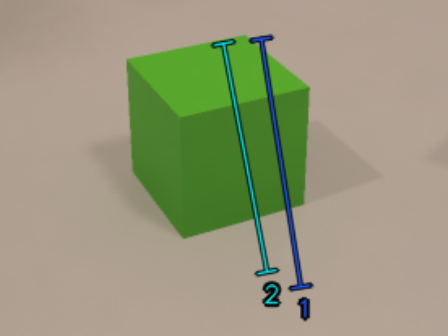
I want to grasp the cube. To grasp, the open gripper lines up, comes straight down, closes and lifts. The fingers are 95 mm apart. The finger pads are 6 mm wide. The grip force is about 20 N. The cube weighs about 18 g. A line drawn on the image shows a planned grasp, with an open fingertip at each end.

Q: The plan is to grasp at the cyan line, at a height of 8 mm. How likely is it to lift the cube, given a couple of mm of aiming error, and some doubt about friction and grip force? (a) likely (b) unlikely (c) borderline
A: a
